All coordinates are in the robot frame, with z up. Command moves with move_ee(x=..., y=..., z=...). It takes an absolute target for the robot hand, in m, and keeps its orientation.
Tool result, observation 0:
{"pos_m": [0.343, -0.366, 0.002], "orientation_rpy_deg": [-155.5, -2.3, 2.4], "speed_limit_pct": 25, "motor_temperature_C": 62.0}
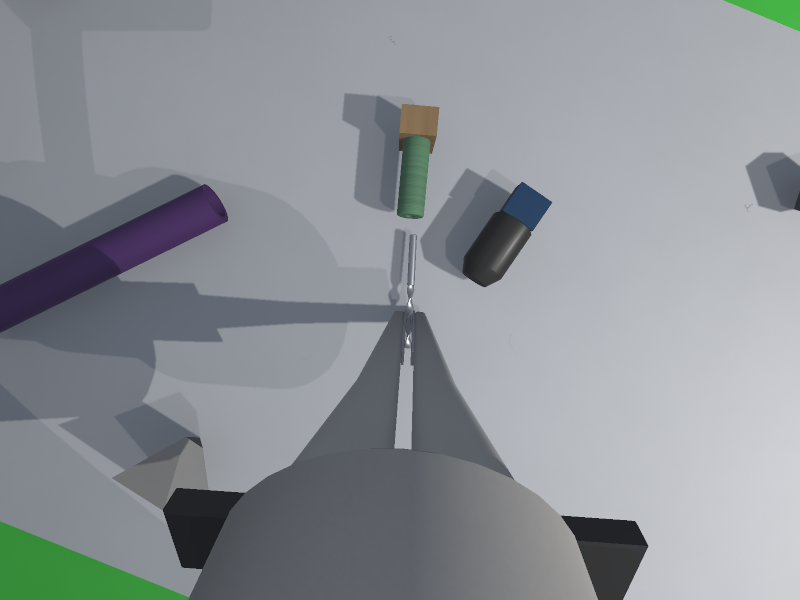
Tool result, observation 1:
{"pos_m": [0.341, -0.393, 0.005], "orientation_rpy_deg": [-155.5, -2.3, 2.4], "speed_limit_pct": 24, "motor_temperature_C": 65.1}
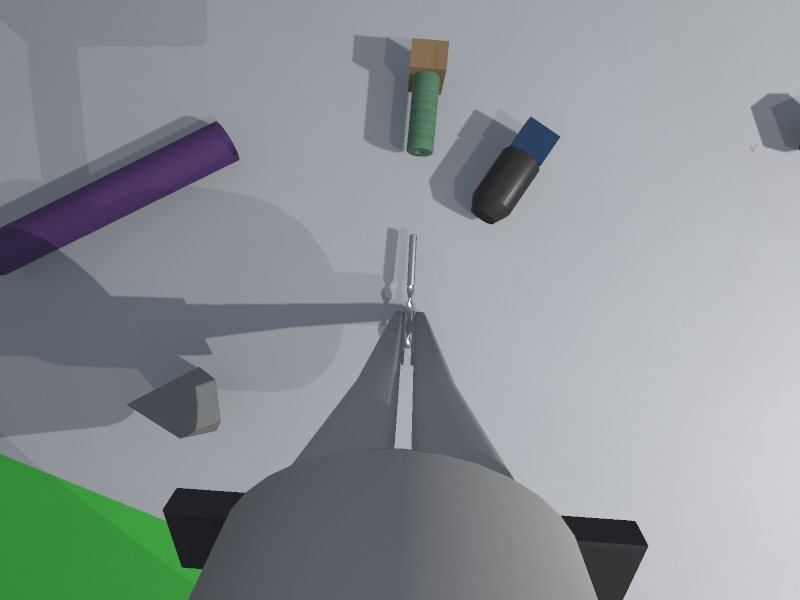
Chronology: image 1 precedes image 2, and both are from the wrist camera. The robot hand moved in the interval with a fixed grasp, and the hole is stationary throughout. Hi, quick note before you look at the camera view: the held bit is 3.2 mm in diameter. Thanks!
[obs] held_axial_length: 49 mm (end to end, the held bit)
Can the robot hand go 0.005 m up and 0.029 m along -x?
move_ee(x=0.312, y=-0.393, z=0.010)
